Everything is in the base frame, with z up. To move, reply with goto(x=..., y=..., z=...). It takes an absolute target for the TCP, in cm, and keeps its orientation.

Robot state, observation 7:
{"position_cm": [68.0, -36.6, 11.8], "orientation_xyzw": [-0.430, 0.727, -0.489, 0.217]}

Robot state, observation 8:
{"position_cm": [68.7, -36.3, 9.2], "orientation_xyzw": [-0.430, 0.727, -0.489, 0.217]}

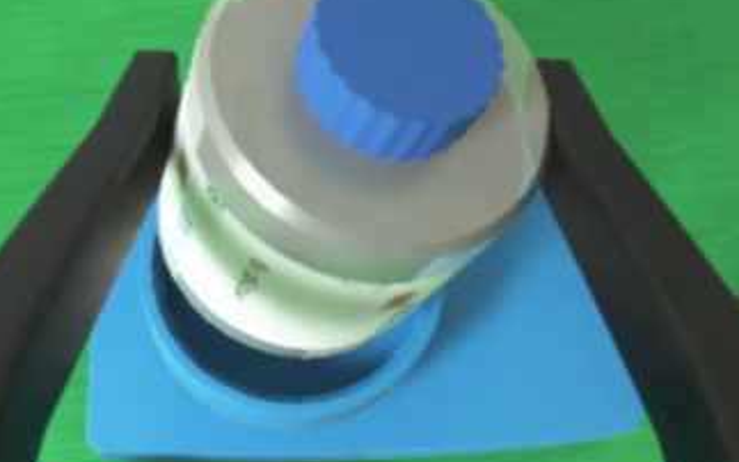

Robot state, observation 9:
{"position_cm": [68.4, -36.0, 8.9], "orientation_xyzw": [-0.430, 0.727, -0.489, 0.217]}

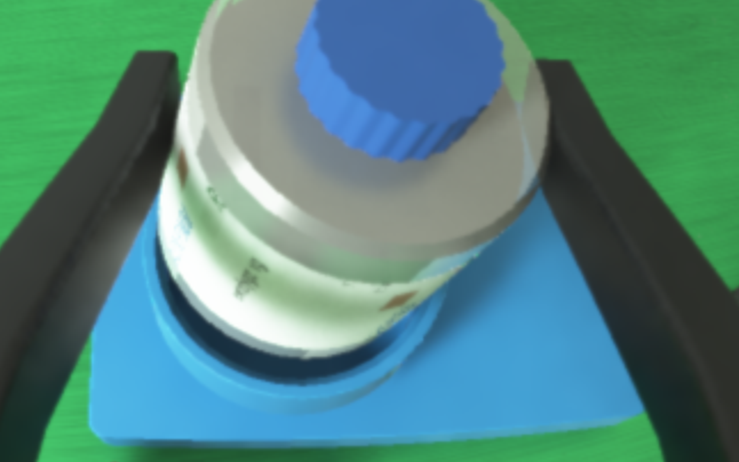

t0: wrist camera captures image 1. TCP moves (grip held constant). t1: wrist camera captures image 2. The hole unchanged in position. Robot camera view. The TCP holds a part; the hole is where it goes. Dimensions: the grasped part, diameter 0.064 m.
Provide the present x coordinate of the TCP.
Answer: 68.4
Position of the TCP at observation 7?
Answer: [68.0, -36.6, 11.8]
